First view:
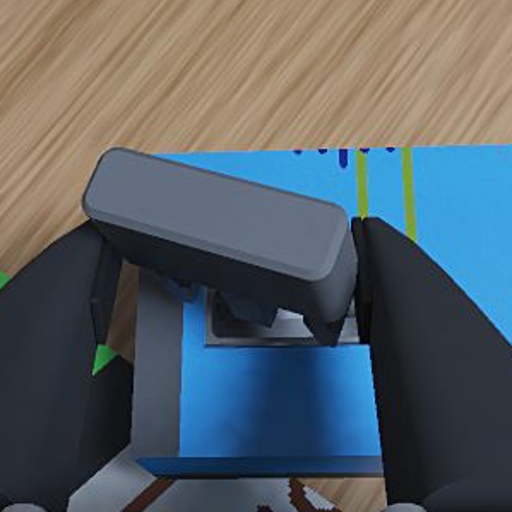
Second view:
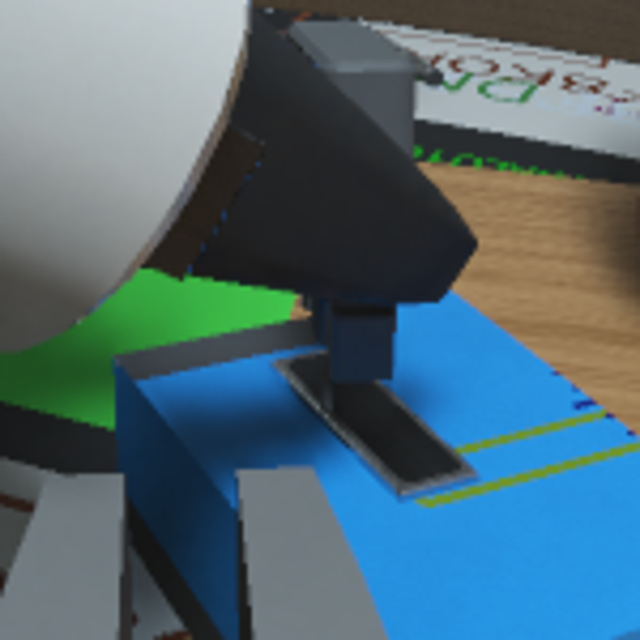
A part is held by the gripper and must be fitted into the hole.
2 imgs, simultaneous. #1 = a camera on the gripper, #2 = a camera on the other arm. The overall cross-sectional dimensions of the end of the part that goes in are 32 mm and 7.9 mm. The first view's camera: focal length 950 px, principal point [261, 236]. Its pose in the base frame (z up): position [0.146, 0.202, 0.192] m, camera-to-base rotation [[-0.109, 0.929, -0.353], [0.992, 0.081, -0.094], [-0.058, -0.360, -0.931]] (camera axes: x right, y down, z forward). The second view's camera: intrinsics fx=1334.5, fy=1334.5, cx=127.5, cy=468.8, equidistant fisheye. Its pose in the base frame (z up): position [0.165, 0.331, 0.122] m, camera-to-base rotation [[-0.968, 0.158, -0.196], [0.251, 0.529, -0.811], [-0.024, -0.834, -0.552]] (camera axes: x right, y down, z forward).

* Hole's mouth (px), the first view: [305, 311]
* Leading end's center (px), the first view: [262, 302]
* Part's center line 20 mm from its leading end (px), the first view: [238, 260]
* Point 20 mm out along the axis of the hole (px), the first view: [303, 275]
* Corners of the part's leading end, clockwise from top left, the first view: [193, 258], [350, 304], [335, 348], [176, 299]
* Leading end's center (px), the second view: [344, 338]
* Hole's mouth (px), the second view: [369, 412]
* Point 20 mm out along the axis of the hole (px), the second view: [380, 274]
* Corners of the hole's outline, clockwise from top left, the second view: [282, 362], [339, 350], [466, 468], [404, 484]
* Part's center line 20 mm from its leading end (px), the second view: [345, 192]
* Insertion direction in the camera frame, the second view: [0.02, 0.83, 0.55]
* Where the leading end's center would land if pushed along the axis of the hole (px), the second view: [340, 387]
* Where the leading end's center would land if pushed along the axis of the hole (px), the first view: [264, 314]

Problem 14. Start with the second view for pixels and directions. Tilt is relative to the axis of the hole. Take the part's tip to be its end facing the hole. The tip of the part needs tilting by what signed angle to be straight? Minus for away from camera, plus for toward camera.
-6°

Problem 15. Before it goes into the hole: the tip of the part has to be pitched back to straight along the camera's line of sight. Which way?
Away from the lens

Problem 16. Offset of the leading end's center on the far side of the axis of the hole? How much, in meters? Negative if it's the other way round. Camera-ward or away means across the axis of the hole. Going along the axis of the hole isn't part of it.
0.0059

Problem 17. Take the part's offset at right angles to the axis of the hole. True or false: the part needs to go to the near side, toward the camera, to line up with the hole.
True

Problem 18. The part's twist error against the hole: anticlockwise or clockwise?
The twist error is clockwise.

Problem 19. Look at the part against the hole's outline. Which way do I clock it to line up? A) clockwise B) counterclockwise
B

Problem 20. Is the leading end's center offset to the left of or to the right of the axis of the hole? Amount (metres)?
0.0041 m left

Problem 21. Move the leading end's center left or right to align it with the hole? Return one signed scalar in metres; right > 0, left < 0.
0.0041

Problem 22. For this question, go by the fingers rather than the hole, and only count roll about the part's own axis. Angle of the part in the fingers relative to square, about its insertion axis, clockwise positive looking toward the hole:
+20°

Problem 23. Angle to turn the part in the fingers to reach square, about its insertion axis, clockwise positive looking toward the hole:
-20°

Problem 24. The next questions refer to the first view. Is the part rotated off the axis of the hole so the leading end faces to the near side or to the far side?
Near side

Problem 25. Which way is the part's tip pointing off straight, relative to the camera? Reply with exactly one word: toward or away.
toward
